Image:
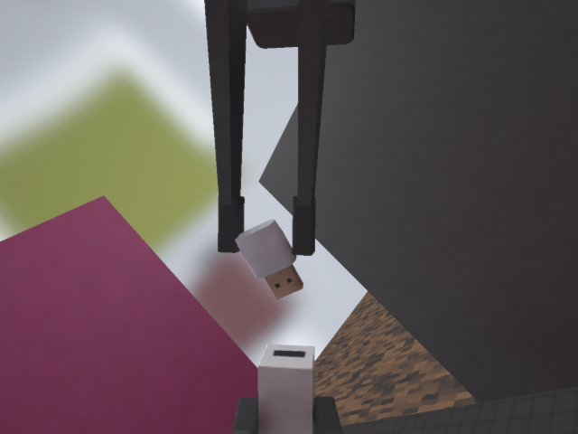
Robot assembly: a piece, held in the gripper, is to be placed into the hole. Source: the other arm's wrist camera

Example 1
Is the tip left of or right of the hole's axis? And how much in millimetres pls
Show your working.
Tip at (290, 291), hole at (289, 353)
Gap along the axis ≈ 23.8 mm
Pushed straight in, it lands at (290, 348)
Its miss has a component of 1.7 px right
Scale that way ≈ 2.46 px/mm
Offset = 1.7 / 2.46 = 0.7 mm
Answer: right, 0.7 mm
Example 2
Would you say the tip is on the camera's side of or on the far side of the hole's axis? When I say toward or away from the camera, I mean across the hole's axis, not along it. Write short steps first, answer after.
Tip at (290, 291), hole at (289, 353)
Gap along the axis ≈ 23.8 mm
Pushed straight in, it lands at (290, 348)
Its miss has a component of 5.1 px away from the camera
Scale that way ≈ 1.08 px/mm
Offset = 5.1 / 1.08 = 4.7 mm
Answer: far side
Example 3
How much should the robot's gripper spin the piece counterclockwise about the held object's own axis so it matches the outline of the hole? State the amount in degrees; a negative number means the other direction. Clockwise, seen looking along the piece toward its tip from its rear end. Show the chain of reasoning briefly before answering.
Across its tip, its midline runs from (277, 296) to (303, 286)
Matched to the hole, that would run from (277, 297) to (303, 285)
So it's rolled about 2° clockwise
Answer: 2
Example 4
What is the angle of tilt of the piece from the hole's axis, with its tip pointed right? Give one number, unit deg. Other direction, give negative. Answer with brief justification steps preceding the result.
Tip at (290, 291)
30 mm back along its center line: (254, 229)
If it were straight, that would be at (290, 218)
The difference has a component of 34.6 px left
At about 2.52 px/mm, that's 34.6 / 2.52 = 13.7 mm
Its rear end leans asin(13.7 / 30) = 27° that way, so its tip points right
Answer: 27
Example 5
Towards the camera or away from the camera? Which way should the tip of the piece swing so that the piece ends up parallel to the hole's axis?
towards
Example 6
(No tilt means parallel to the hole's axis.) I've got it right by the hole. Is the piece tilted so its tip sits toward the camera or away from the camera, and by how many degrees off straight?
Tip away from the camera, 14°
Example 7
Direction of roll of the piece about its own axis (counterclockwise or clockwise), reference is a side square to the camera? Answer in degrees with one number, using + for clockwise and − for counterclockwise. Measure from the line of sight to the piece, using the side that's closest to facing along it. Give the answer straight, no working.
19
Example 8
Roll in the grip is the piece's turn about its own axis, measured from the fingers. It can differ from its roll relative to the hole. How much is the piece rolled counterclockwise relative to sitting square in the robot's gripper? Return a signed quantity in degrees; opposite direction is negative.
6
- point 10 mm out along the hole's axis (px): (288, 329)
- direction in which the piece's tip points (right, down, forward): [0.46, 0.85, 0.25]
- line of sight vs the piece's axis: 65 degrees
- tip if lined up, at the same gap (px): (288, 294)
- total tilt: 30 degrees
